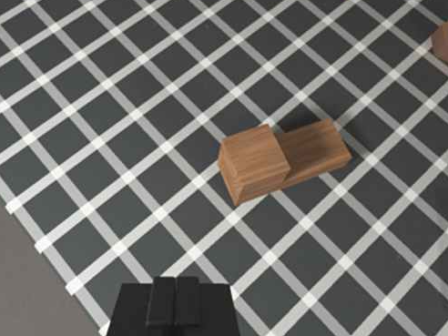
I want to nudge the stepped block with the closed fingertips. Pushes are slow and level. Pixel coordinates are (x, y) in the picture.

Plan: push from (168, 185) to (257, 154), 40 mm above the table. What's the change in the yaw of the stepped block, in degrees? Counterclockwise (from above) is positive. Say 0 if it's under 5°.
0

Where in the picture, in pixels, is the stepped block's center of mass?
(271, 161)

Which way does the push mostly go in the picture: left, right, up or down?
right
